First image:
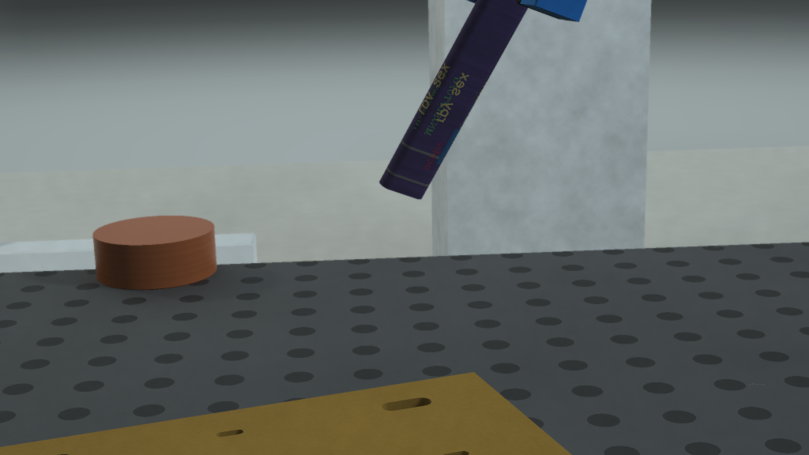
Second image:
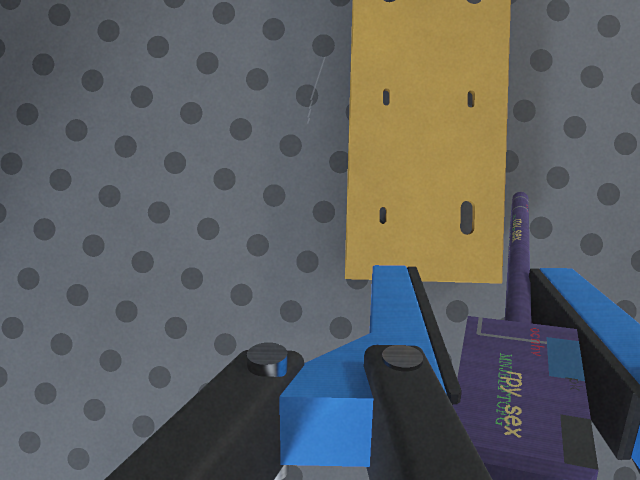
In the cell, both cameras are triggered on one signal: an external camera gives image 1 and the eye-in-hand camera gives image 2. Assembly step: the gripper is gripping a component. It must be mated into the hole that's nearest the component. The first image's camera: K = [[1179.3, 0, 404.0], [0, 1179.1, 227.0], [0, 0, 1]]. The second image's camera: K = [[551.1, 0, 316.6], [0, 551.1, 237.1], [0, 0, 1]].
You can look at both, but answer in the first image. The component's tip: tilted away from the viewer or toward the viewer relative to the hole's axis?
away
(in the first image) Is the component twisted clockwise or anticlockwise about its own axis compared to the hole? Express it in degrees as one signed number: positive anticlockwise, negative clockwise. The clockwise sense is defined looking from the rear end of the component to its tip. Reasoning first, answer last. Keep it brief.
Across its tip, its midline runs from (379, 183) to (420, 197)
Matched to the hole, that would run from (379, 183) to (421, 197)
So it's rolled about 1° anticlockwise
=> +1
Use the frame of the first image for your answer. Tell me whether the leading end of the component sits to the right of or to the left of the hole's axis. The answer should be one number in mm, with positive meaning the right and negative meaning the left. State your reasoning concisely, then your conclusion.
Tip at (400, 190), hole at (406, 404)
Gap along the axis ≈ 46.6 mm
Pushed straight in, it lands at (405, 403)
Its miss has a component of 0.9 px to the left
Scale that way ≈ 4.7 px/mm
Offset = 0.9 / 4.7 = 0.2 mm
=> -0.2
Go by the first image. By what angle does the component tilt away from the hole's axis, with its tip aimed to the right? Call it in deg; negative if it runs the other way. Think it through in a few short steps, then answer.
Tip at (400, 190)
30 mm back along its center line: (470, 62)
If it were straight, that would be at (397, 41)
The difference has a component of 72.7 px to the right
At about 5.11 px/mm, that's 72.7 / 5.11 = 14.2 mm
Its rear end leans asin(14.2 / 30) = 28° that way, so its tip points to the left
=> -28
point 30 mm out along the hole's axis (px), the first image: (403, 268)
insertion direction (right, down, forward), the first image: [0.02, 0.97, 0.25]
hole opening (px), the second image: (467, 217)
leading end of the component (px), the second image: (519, 211)
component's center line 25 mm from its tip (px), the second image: (518, 256)
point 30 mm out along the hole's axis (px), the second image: (496, 214)
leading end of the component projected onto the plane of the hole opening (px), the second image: (468, 217)
